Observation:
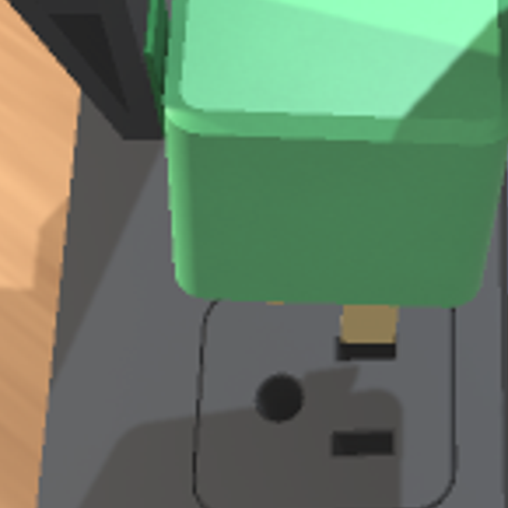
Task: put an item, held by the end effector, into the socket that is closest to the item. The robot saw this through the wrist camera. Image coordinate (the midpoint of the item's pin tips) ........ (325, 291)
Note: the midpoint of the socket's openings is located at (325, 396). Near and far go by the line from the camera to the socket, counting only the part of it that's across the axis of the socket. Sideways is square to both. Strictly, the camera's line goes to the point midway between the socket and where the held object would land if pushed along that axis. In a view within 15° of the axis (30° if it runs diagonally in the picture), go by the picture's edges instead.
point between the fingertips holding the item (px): (342, 98)
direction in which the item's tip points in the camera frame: [-0.08, 0.57, 0.82]
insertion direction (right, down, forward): [0.12, 0.47, 0.88]
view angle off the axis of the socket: 21.9 degrees
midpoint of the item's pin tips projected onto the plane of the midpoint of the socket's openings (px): (348, 344)
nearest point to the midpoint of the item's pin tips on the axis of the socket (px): (300, 346)
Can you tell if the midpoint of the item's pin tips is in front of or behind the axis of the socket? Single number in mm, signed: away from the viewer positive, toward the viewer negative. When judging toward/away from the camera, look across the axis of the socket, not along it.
5.2
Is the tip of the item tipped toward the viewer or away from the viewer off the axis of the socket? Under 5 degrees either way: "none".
none
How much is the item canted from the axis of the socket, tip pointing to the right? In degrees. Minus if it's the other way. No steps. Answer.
-12.9
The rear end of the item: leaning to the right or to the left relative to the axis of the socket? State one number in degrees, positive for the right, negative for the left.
12.9
